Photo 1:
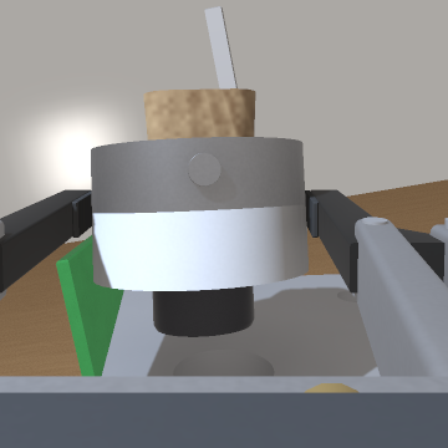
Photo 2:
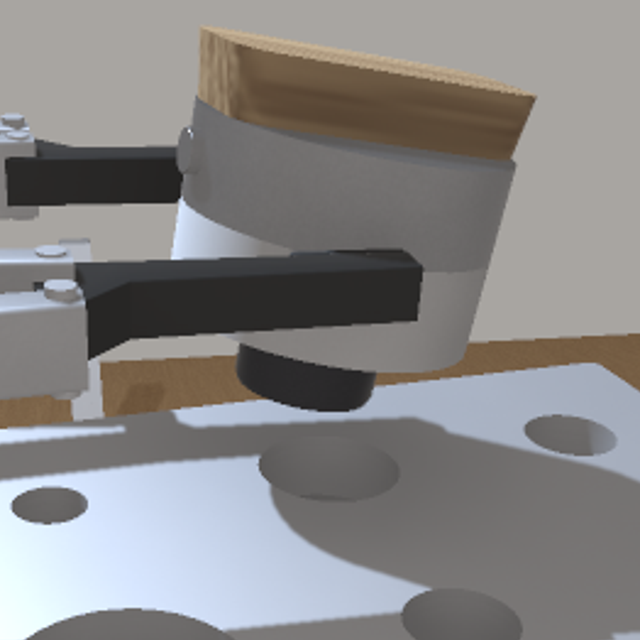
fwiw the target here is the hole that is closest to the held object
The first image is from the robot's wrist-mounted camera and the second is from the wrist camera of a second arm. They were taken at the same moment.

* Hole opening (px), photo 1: (223, 371)
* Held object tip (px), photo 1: (204, 324)
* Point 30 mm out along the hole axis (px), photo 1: (223, 267)
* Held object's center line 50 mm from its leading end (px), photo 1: (198, 141)
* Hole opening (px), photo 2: (329, 467)
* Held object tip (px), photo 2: (302, 386)
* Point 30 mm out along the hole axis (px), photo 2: (340, 324)
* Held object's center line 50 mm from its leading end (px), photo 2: (358, 119)
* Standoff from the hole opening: 15.6 mm
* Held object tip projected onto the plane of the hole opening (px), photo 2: (297, 457)
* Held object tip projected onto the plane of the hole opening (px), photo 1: (204, 380)
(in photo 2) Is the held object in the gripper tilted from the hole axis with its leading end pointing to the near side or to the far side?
Near side
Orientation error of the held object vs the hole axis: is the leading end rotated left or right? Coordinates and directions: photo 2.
Left
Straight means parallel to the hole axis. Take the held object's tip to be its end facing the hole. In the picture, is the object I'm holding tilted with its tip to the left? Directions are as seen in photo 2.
Yes
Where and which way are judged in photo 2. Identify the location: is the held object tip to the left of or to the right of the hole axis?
Left
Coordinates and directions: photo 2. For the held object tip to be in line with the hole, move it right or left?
Right
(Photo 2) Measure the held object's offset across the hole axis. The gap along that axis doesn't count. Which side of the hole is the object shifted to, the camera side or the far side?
The far side, 3.3 mm.
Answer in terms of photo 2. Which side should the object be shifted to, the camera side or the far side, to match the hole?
The camera side, 3.3 mm.
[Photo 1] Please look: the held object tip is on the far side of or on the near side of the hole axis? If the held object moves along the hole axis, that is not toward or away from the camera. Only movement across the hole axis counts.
Near side
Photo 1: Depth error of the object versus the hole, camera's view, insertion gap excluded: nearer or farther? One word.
nearer
